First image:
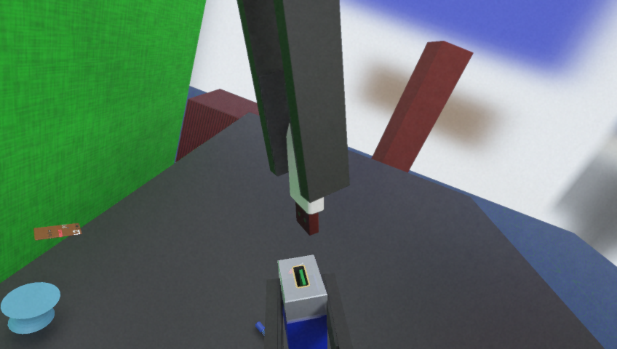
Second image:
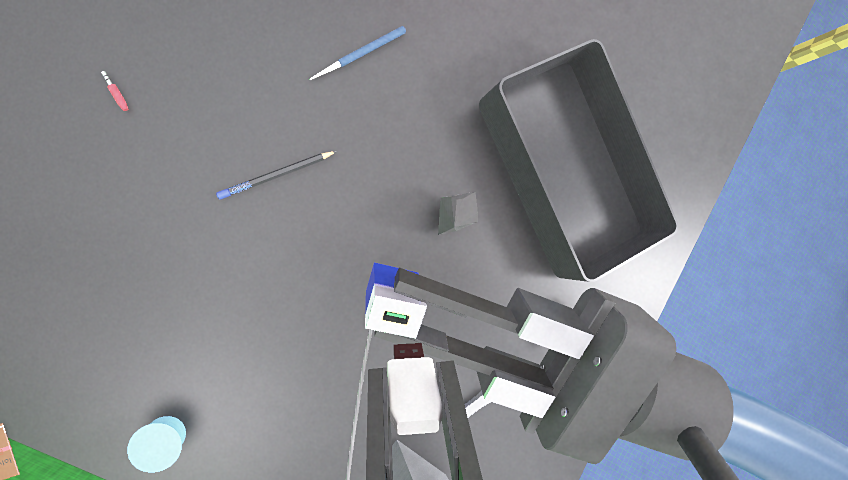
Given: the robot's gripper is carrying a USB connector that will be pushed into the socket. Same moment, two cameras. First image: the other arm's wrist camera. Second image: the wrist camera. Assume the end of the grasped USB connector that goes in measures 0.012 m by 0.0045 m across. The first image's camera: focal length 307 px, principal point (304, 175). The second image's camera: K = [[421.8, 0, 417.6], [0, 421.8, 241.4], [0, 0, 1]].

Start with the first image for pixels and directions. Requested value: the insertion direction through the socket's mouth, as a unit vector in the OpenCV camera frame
[0.04, 0.89, 0.46]

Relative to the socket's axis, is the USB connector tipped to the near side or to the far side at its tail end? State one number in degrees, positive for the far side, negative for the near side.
0

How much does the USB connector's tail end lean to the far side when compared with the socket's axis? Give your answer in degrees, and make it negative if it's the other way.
0

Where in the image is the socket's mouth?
(300, 276)

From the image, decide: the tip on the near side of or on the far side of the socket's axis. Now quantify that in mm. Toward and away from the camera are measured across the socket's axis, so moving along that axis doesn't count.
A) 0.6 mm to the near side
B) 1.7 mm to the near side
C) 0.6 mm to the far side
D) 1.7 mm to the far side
B

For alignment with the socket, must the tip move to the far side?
Yes

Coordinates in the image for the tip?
(307, 226)

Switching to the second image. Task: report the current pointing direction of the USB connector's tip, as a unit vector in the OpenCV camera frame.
[-0.10, -0.35, 0.93]

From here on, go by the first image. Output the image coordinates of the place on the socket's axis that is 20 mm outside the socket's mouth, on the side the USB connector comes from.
(298, 242)

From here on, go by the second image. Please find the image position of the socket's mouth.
(395, 317)

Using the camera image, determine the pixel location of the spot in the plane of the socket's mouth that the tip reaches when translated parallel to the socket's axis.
(402, 312)

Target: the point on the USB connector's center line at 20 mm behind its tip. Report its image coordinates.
(411, 378)

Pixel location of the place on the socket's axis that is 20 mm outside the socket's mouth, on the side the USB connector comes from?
(398, 340)

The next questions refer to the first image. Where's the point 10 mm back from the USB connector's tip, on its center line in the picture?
(306, 206)

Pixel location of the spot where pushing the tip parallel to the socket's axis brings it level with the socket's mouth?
(309, 278)

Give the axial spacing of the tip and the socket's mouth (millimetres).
29.8 mm

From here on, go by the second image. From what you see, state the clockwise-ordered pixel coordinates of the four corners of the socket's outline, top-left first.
(384, 310), (409, 315), (406, 324), (381, 319)

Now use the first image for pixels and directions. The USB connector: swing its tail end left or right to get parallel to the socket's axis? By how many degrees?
0 degrees

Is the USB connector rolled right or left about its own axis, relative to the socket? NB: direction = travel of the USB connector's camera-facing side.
Right

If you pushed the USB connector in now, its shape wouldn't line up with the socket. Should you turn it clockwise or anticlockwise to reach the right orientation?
Turn it clockwise.

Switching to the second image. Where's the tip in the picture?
(407, 347)
